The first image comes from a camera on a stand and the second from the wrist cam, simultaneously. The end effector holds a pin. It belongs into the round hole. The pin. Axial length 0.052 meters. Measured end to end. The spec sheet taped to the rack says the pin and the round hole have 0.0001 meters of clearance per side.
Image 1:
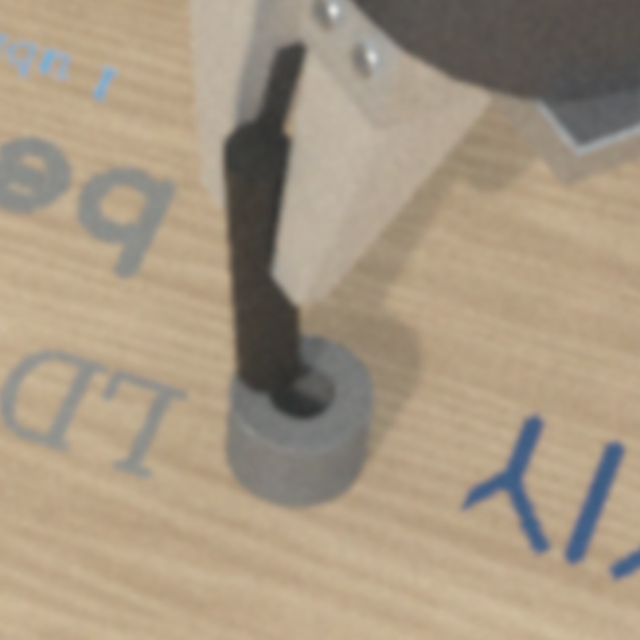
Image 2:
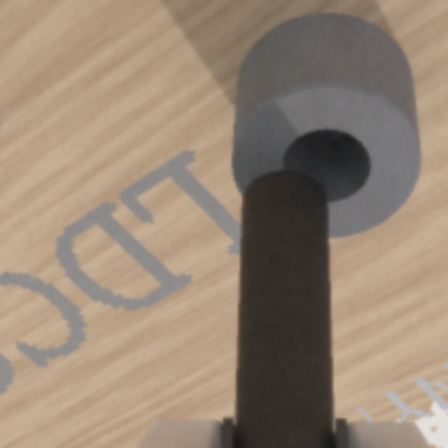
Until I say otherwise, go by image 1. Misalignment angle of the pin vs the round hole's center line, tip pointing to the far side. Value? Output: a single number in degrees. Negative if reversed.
4

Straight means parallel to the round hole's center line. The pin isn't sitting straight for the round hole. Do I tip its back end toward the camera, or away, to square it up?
Away

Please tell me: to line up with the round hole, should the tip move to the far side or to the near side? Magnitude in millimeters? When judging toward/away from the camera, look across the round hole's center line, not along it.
near side, 1.7 mm

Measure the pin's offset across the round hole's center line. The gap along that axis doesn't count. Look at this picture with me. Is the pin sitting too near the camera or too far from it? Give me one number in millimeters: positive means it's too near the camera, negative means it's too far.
-1.7 mm

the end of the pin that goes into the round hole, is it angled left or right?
right
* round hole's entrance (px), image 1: (301, 391)
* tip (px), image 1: (268, 366)
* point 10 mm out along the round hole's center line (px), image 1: (305, 348)
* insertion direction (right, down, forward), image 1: [0.02, 0.51, 0.86]
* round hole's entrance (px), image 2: (326, 166)
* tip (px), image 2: (284, 203)
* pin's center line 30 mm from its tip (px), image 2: (284, 430)
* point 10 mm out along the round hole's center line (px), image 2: (327, 225)
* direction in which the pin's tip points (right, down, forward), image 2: [0.01, -0.78, 0.63]
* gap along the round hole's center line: 2.7 mm
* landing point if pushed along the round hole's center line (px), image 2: (285, 187)
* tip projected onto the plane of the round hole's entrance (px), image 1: (267, 377)
